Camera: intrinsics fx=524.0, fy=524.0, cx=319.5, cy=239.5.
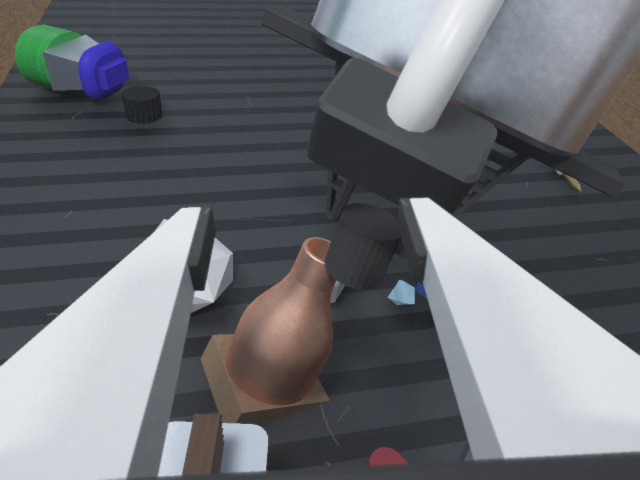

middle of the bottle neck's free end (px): (325, 250)
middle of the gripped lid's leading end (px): (353, 269)
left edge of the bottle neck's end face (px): (305, 240)
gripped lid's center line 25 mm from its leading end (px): (372, 222)
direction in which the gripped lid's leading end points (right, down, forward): [-0.27, 0.79, 0.55]
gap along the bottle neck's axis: 2 mm
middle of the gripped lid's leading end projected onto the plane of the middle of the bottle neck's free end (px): (352, 272)
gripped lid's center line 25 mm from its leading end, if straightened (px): (378, 222)
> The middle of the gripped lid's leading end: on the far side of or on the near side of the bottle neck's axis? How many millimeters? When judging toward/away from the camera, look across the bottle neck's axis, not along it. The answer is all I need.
near side, 7 mm
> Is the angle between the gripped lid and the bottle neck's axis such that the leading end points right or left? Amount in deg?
right, 5°
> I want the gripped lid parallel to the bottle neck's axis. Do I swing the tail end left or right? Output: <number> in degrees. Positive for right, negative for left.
5
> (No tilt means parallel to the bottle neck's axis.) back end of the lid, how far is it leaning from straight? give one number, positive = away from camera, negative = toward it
-5°
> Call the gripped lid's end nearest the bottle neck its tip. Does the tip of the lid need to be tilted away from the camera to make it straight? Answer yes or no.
no
